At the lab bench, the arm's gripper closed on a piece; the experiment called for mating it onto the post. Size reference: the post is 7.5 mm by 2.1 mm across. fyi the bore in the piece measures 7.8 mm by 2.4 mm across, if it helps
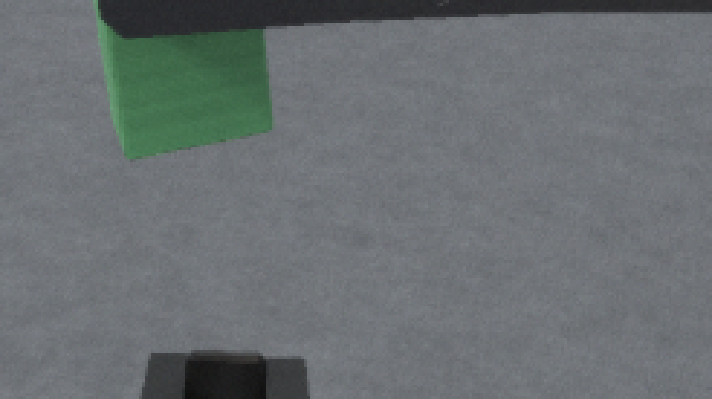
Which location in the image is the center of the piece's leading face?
[192, 126]
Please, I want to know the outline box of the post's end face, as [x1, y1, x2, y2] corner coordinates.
[192, 349, 261, 355]
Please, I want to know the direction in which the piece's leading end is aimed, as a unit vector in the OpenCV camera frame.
[0.12, 0.82, 0.55]
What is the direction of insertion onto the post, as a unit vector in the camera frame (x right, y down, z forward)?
[-0.02, 0.95, 0.30]
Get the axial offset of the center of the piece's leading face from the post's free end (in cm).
2.15 cm
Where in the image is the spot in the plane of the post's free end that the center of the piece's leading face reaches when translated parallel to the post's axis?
[186, 356]
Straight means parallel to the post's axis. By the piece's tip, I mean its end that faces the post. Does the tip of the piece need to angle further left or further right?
Further left
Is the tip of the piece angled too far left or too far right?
Too far right
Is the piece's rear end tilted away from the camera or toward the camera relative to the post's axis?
Toward
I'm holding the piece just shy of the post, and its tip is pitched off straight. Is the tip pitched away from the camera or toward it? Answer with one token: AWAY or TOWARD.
AWAY
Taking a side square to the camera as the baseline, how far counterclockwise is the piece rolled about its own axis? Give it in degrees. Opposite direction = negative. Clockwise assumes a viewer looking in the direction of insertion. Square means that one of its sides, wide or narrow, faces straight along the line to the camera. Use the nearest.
8
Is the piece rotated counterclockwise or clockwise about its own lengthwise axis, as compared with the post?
Counterclockwise
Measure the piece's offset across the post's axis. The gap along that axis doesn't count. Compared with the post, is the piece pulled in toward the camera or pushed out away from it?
Pulled in
